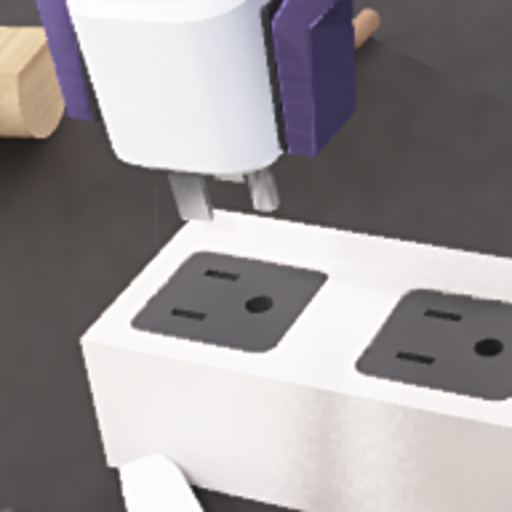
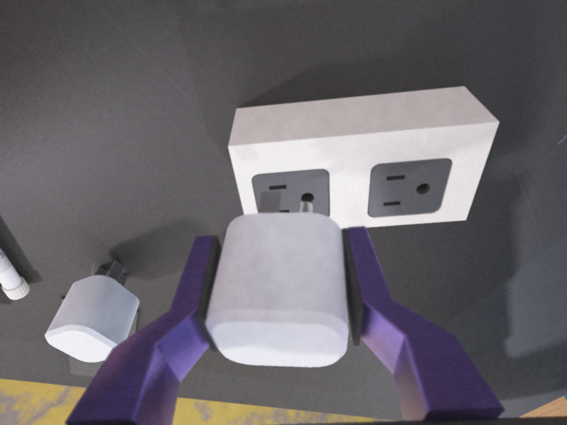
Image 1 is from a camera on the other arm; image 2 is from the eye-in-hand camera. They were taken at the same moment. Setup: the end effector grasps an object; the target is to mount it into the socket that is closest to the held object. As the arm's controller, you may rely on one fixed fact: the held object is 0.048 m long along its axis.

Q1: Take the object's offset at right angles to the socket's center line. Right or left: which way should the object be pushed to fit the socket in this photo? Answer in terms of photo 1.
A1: It should be pushed to the left.

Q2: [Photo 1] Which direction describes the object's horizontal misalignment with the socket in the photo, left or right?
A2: Right

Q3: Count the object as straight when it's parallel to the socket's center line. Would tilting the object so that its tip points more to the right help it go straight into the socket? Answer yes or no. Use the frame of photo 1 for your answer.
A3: no

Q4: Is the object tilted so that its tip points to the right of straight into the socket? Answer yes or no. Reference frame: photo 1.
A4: yes

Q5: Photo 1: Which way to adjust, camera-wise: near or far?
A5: Near.

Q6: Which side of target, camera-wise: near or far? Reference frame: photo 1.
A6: Far.
